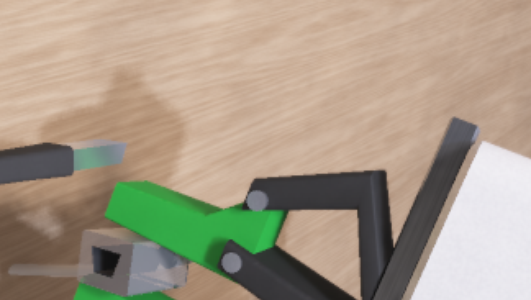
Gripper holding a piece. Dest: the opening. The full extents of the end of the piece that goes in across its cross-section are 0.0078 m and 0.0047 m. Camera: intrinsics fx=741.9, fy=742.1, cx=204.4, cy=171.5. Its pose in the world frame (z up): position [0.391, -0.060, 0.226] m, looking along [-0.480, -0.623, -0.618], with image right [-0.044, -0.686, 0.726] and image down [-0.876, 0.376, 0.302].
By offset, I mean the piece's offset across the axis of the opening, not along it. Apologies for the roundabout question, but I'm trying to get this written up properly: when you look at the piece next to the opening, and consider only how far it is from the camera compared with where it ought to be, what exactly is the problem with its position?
It's too close to the camera
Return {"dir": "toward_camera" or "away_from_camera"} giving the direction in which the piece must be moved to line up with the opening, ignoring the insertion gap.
{"dir": "away_from_camera"}
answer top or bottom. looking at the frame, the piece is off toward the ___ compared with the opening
top
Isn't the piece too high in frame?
Yes
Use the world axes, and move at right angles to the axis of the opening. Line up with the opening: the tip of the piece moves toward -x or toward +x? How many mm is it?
-x, 24.8 mm
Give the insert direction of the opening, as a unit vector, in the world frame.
[-0.44, -0.90, -0.07]
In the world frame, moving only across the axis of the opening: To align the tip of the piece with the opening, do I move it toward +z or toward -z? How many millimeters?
-z, 1.9 mm
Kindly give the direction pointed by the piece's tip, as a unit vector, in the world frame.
[-0.31, -0.95, -0.10]
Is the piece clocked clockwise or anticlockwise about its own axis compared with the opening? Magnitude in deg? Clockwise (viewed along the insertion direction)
Anticlockwise, 0.9°
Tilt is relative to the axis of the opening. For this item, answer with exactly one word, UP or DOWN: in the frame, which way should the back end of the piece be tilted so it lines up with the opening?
UP
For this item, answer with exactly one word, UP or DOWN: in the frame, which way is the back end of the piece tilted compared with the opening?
DOWN
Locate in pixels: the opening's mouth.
(104, 262)
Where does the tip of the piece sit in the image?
(114, 151)
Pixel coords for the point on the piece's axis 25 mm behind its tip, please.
(24, 163)
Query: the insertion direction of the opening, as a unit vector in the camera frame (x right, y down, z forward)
[0.58, 0.02, 0.81]
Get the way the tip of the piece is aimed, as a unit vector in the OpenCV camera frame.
[0.59, -0.12, 0.80]
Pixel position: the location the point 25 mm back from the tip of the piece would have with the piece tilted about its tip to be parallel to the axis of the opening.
(25, 145)
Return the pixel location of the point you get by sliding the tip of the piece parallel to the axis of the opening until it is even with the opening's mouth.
(139, 153)
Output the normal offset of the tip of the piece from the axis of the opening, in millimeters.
27.7 mm
